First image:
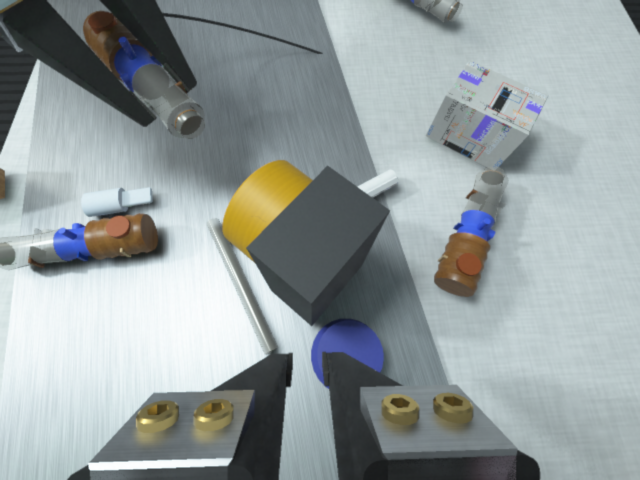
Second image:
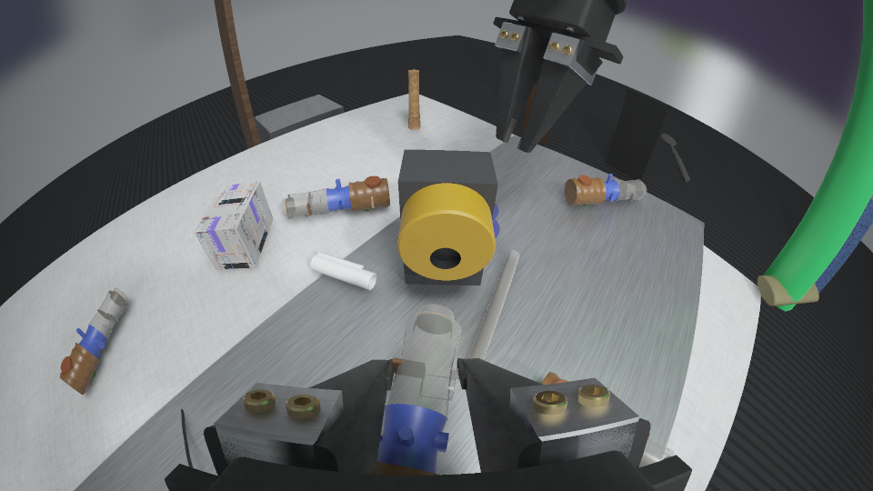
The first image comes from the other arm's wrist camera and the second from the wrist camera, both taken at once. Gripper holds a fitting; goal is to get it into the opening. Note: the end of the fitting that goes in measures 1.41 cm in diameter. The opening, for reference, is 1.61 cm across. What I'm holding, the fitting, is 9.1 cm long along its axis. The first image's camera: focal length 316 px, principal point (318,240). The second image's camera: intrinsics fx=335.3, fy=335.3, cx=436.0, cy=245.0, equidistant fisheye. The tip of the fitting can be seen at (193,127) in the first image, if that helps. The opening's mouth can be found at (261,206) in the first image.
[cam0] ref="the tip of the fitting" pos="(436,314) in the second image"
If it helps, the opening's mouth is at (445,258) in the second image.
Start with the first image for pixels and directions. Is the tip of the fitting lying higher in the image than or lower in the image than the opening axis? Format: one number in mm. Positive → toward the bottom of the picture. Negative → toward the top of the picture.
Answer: -10.1

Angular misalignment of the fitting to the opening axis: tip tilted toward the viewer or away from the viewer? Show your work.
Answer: Tip at (193,127)
50 mm back along its center line: (142,72)
If it were straight, that would be at (130,78)
The difference has a component of 4.0 px away from the viewer
At about 1.79 px/mm, that's 4.0 / 1.79 = 2.2 mm
Its back end leans asin(2.2 / 50) = 3° that way, so its tip points toward the viewer
Answer: Toward

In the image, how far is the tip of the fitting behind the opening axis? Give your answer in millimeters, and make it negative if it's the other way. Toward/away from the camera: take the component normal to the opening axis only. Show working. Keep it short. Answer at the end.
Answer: The first image: tip at (193,127), opening at (261,206)
The second image: tip at (436,314), opening at (445,258)
Let g be the gap along the axis, d the offset away from the first image's camera, and s the offset downward in the first image
s ≈ -10.1 mm
In the first image it looks 50.9 mm out along the axis: 0.91 g - 0.41 d - 0.01 s = 50.9
In the second image it looks 21.0 mm out along the axis: 0.73 g + 0.64 d + 0.23 s = 21.0
Solving: g = 47.7 mm, d = -18.0 mm
Answer: -18.0

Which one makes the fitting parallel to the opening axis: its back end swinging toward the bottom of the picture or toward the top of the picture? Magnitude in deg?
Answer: Down, 8°

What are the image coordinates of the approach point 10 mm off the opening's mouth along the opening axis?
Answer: (247,195)

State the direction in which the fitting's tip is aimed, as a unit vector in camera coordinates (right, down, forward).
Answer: [0.66, 0.70, -0.26]

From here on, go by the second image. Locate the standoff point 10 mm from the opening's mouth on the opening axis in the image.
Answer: (445,273)

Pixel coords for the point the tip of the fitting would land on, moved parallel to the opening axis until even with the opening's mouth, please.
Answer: (437,229)

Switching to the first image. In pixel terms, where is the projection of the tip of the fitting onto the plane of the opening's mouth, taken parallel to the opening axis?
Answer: (261,180)

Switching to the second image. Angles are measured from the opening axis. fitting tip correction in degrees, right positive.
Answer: -8

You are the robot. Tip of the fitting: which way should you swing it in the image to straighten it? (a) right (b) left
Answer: b
